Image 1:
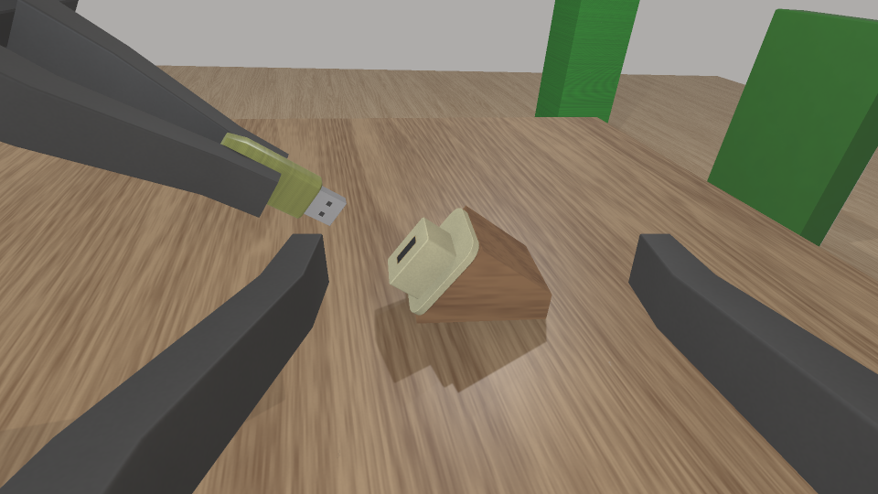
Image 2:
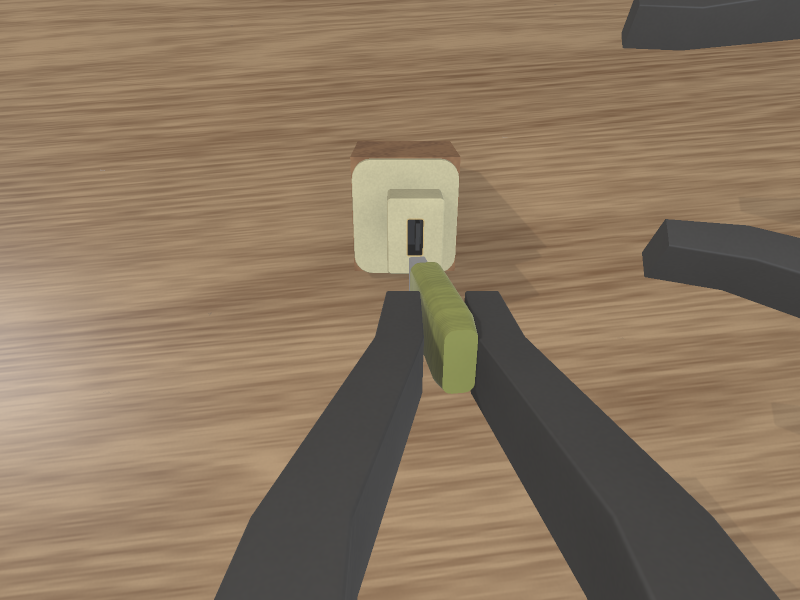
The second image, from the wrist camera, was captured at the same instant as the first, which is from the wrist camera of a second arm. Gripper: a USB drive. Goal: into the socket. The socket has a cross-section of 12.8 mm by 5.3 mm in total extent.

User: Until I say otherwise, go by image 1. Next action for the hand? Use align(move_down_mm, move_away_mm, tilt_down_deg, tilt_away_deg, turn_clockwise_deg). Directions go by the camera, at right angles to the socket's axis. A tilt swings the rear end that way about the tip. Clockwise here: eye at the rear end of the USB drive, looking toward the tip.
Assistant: align(-0.7, -1.0, -3, 8, 0)
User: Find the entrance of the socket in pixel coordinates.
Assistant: (406, 249)
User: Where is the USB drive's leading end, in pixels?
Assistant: (337, 212)
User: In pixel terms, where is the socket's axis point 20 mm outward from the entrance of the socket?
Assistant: (365, 226)
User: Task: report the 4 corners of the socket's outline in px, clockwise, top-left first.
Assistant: (414, 235), (416, 242), (397, 264), (397, 257)
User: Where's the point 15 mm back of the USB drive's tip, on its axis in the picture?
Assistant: (303, 194)
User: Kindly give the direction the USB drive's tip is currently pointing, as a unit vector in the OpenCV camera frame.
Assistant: [0.75, 0.39, 0.54]
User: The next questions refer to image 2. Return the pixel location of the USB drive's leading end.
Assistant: (416, 276)
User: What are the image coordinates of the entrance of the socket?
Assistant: (415, 237)
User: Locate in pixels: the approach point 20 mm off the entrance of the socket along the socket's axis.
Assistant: (417, 258)
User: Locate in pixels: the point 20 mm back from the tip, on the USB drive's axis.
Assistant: (431, 306)
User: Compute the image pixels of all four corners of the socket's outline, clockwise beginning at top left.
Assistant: (407, 219), (423, 219), (422, 255), (407, 255)
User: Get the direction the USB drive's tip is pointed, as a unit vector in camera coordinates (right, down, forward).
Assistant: [-0.15, -0.42, 0.90]
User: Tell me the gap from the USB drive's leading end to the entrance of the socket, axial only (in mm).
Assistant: 32.2
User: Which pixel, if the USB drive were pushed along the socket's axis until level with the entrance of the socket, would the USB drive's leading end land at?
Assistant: (413, 240)
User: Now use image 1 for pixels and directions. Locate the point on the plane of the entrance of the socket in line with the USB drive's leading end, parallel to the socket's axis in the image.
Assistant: (404, 250)
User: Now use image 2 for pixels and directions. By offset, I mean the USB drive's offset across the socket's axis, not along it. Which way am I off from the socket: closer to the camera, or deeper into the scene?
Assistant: Deeper into the scene.
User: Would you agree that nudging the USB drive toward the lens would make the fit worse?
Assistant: No
